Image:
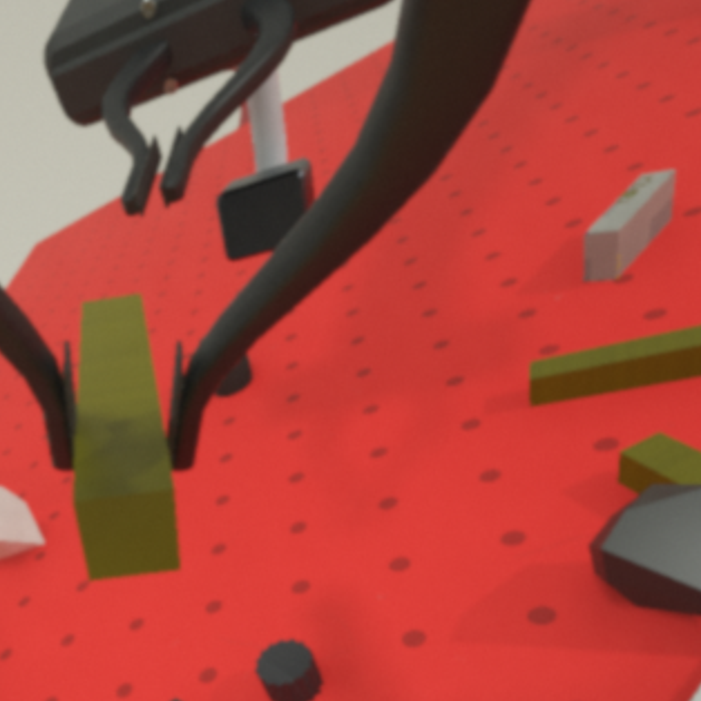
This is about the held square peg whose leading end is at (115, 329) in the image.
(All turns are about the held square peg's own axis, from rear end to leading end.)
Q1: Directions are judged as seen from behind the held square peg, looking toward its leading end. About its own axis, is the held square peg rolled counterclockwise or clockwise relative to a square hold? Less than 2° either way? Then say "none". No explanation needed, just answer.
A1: counterclockwise

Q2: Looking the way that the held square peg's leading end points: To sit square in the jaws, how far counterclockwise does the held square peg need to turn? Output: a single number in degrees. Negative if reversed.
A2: -7

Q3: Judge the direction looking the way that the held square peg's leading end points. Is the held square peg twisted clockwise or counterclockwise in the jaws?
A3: counterclockwise

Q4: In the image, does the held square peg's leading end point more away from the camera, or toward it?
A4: away
